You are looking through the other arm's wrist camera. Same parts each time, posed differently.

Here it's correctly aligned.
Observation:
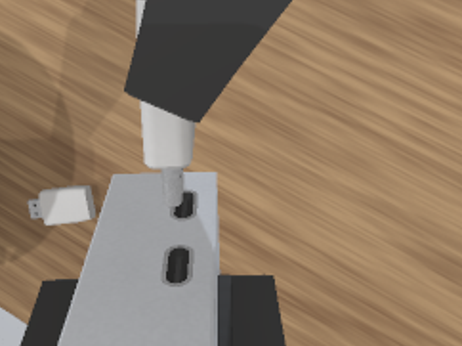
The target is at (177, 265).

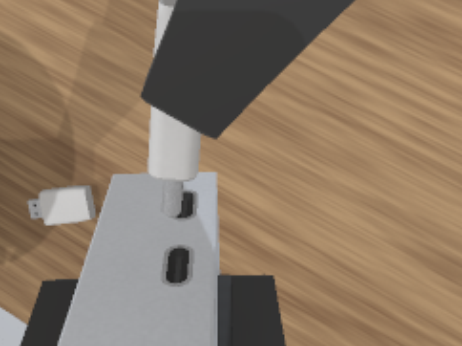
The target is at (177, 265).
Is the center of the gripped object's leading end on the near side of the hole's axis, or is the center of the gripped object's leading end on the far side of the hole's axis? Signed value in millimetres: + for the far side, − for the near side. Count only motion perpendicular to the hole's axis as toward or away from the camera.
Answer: -3.6
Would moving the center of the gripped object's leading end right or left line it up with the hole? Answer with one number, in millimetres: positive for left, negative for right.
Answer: -0.3
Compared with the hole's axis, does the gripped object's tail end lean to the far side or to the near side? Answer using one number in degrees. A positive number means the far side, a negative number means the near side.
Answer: -4
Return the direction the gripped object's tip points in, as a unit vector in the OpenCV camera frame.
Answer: [-0.08, 0.94, 0.34]

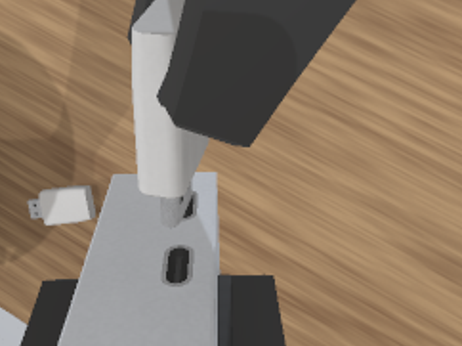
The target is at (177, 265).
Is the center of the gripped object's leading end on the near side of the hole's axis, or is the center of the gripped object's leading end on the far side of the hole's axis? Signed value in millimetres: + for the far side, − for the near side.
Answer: -2.8
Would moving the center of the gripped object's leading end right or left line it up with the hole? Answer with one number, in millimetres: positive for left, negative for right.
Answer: 0.3
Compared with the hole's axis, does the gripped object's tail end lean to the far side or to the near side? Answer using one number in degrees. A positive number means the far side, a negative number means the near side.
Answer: -9
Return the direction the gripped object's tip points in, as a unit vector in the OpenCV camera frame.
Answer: [0.01, 0.91, 0.43]

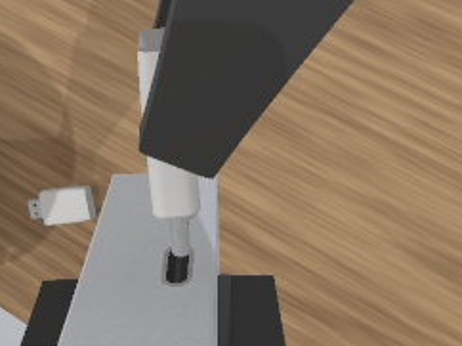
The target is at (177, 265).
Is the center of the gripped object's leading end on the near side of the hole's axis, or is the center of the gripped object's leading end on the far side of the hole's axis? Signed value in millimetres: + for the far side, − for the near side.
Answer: -2.0
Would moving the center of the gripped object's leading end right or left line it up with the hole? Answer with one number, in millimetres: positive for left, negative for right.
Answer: 0.6
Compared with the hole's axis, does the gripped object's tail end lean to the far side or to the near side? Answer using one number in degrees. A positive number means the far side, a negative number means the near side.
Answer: 3
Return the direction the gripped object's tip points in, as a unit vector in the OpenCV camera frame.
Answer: [0.08, 0.97, 0.23]

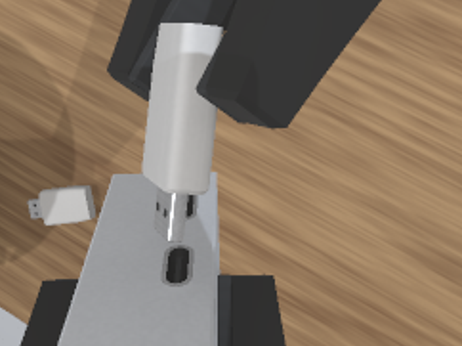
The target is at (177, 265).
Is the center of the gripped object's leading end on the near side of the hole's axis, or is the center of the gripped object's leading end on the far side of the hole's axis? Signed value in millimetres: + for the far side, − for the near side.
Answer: -2.2
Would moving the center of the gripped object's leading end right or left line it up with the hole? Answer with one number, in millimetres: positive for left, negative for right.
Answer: -1.2
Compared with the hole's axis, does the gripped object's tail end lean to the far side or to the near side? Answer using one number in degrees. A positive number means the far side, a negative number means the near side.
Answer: 17
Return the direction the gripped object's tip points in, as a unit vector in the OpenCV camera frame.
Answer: [-0.11, 0.99, -0.02]

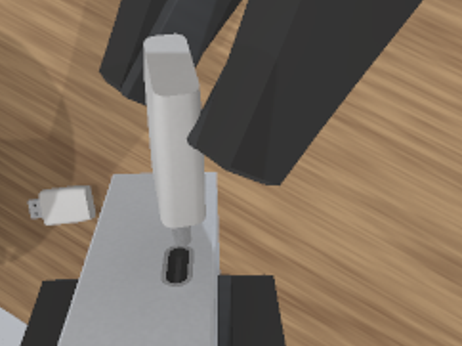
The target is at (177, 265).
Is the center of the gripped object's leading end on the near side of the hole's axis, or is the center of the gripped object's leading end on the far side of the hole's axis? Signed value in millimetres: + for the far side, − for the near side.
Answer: 4.2
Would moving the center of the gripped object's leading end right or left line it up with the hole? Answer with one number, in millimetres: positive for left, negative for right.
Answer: 0.6
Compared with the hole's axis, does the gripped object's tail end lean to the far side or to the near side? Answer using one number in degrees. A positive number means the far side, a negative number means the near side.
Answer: -16
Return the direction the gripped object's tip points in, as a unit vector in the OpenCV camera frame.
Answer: [0.01, 0.84, 0.54]

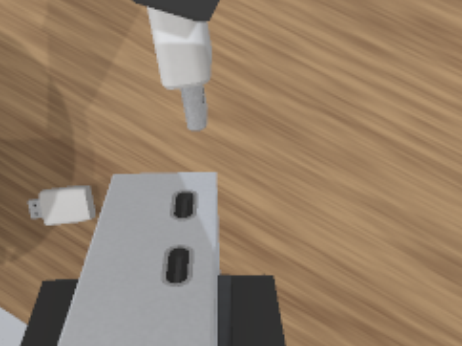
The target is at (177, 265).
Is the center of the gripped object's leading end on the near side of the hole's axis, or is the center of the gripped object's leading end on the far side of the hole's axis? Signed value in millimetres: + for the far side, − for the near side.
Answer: -0.3
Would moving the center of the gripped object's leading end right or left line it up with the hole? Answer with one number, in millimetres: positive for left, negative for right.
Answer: 3.7
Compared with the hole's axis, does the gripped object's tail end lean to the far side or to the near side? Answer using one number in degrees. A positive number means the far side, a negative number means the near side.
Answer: 1
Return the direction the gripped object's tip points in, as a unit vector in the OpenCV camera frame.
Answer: [0.16, 0.95, 0.27]

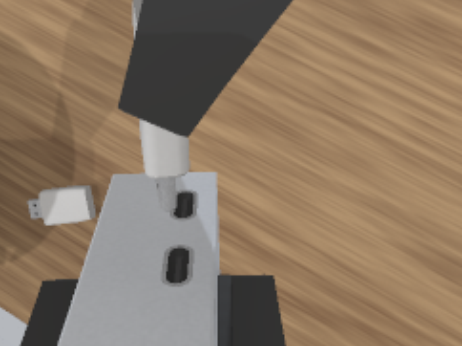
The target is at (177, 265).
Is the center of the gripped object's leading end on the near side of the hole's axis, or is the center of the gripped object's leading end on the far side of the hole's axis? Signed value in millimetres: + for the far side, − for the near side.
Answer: 6.0
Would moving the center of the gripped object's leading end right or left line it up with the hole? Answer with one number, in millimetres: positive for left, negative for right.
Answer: -1.1
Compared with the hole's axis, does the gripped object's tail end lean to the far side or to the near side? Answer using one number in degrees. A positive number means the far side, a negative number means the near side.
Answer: -4
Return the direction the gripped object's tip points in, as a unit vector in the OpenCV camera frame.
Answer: [0.03, 0.94, 0.34]
